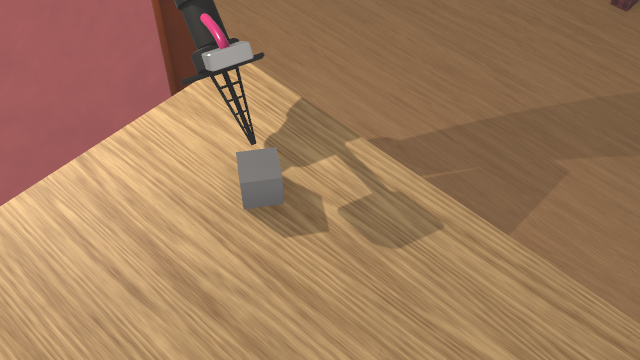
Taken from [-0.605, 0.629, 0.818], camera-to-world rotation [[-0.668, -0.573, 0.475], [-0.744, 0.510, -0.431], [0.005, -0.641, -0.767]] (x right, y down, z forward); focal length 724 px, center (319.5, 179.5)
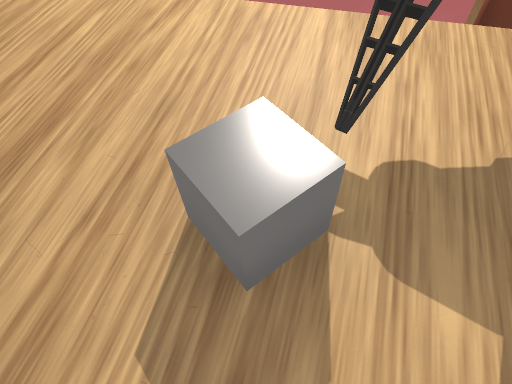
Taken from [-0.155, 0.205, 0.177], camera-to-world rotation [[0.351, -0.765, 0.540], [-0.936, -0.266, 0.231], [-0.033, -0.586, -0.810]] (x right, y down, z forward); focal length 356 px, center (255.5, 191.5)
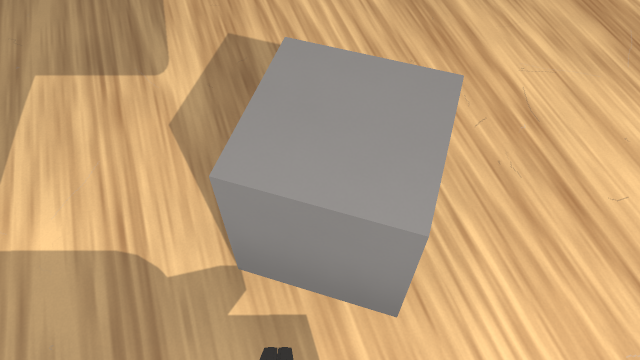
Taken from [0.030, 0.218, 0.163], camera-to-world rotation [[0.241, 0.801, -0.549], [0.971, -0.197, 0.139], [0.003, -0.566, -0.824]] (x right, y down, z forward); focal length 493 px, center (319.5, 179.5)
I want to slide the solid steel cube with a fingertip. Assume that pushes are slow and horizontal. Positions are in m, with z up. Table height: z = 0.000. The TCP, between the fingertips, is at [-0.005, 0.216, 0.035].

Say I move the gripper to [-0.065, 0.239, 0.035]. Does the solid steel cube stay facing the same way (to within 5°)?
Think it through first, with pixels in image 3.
The push goes from [278, 357] to [313, 156].
In image 3, it goes mostly up.
The center of mass is at [342, 180]. Projected to the push's height, it's at [342, 169].
The push's line passes left of the center of mass.
Pushing up, left of the center of mass, turns it clockwise.
Answer: No.
